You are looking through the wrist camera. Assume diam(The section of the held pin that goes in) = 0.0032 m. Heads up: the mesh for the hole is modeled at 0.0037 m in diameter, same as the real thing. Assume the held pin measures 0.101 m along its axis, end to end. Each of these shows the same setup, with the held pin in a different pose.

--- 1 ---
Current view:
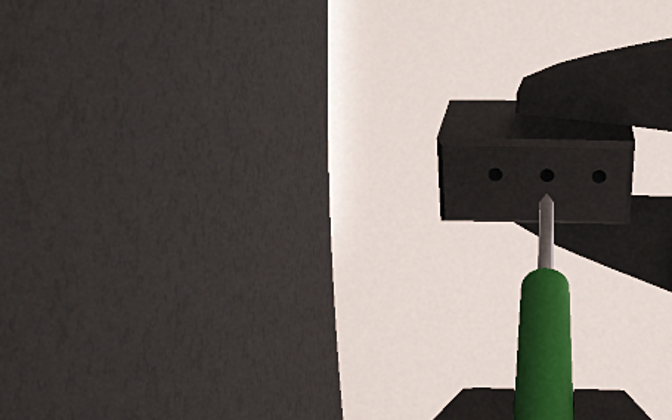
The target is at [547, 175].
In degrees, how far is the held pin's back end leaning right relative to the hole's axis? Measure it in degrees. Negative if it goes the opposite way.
0

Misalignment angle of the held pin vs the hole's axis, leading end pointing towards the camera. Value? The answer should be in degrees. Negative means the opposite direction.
0

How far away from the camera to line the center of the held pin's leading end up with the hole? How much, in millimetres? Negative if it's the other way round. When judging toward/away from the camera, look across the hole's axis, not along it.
0.0
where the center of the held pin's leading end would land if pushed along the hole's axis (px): [547, 175]

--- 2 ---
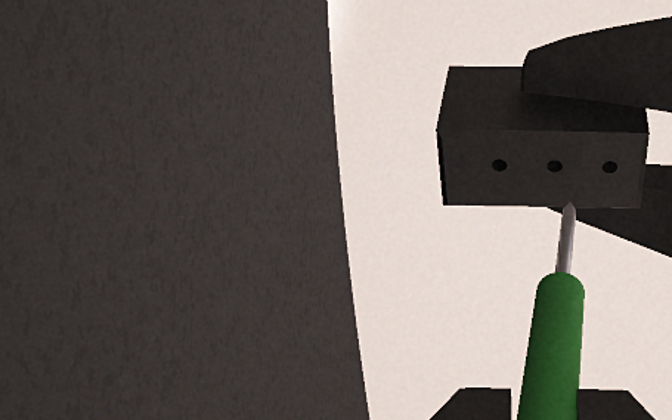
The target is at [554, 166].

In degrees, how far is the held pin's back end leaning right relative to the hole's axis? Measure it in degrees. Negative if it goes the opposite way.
-3

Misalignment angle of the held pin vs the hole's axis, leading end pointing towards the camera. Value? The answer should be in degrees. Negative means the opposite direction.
-16

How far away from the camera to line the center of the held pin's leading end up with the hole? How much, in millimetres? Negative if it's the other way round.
-8.8
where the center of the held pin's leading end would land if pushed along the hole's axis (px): [570, 194]
